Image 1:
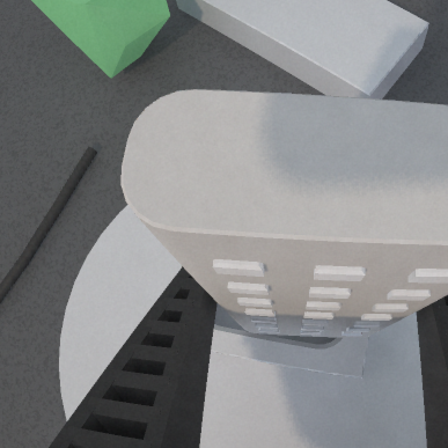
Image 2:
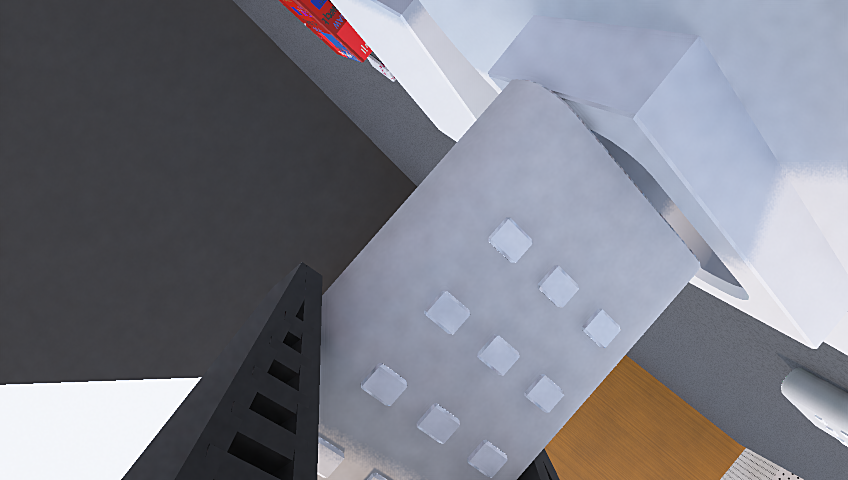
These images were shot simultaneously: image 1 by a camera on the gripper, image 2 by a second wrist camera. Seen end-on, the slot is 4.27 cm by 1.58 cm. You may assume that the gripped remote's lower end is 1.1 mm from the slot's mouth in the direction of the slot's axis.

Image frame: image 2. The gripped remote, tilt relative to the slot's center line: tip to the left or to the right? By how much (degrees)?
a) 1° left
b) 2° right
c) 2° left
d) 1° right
b

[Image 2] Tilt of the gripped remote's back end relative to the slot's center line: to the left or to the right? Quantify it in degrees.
left, 2°

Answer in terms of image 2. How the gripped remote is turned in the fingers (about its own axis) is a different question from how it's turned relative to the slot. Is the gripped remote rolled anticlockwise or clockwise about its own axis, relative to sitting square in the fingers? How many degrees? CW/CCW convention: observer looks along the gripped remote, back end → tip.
clockwise, 1°

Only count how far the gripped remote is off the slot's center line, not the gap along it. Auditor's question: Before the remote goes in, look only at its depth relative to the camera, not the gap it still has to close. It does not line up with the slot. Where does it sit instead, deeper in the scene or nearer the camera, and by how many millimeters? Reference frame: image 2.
Nearer the camera, 7.4 mm

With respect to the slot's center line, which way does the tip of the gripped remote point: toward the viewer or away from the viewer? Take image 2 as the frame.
away

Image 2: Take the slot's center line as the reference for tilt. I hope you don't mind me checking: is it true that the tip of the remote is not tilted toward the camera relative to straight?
Yes

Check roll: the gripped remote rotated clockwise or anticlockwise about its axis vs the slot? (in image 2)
anticlockwise

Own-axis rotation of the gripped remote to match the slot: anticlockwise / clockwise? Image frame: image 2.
clockwise

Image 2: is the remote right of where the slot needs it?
no

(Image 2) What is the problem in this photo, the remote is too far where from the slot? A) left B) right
A
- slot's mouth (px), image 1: [270, 308]
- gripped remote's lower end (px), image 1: [308, 312]
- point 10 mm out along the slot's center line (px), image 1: [266, 303]
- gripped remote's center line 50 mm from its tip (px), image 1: [319, 278]
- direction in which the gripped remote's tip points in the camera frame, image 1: [-0.07, 0.41, 0.91]
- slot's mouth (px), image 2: [655, 216]
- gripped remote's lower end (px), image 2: [610, 179]
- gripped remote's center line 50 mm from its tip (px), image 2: [378, 444]
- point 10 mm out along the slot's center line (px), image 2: [613, 268]
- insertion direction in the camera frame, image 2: [0.63, -0.78, -0.01]
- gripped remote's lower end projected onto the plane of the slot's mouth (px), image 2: [615, 172]
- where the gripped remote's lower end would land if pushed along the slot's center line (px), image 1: [309, 312]
